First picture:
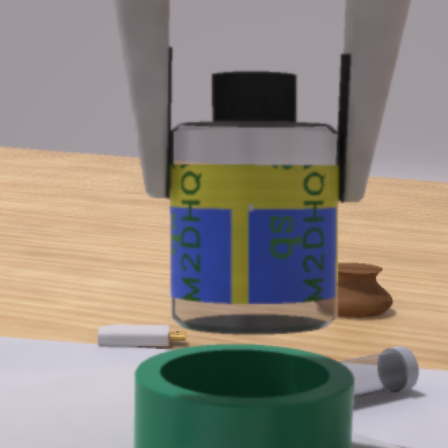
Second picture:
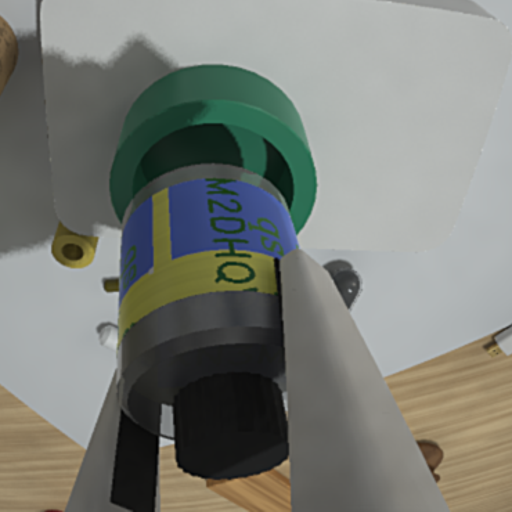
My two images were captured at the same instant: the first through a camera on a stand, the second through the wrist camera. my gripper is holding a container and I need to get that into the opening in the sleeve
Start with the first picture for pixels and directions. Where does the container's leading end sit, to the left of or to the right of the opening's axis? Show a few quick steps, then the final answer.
Leading end at [254, 323], opening at [245, 371]
Gap along the axis ≈ 12.7 mm
Pushed straight in, it lands at [252, 372]
Its miss has a component of 7.5 px to the right
Scale that way ≈ 3.96 px/mm
Offset = 7.5 / 3.96 = 1.9 mm
So: Right

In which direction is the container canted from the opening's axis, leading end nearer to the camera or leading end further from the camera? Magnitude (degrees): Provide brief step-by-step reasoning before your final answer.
If it were straight, the container would be seen about 76° from end-on
It's seen about 82° from end-on
Its tail end leans 82 - 76 = 6° further from the camera, so its leading end points nearer to the camera
So: 6° nearer

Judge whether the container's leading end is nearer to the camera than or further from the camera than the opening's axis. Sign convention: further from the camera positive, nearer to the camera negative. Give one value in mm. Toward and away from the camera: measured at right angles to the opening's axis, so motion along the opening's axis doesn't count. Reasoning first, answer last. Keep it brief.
The first picture: leading end at [254, 323], opening at [245, 371]
The second picture: leading end at [205, 227], opening at [213, 194]
Let g be the gap along the axis, d the offset away from the first picture's camera, and s the offset to the right in the first picture
s ≈ 1.9 mm
In the first picture it looks 12.1 mm out along the axis: 0.96 g + 0.28 d = 12.1
In the second picture it looks -1.8 mm across the axis (right is positive): 0.63 d - 0.77 s = -1.8
Solving: g = 12.8 mm, d = -0.5 mm
So: -0.5
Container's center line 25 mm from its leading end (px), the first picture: [254, 223]
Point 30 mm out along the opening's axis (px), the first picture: [248, 255]
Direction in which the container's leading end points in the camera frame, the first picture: [0.00, 0.99, 0.10]
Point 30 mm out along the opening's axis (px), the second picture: [213, 272]
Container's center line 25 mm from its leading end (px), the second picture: [215, 304]
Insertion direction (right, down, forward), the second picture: [0.00, -0.56, 0.83]
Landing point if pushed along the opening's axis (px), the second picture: [206, 197]

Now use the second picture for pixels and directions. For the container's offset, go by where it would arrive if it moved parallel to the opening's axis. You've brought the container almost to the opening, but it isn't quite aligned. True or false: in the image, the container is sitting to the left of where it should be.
True

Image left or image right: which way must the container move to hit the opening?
Image right
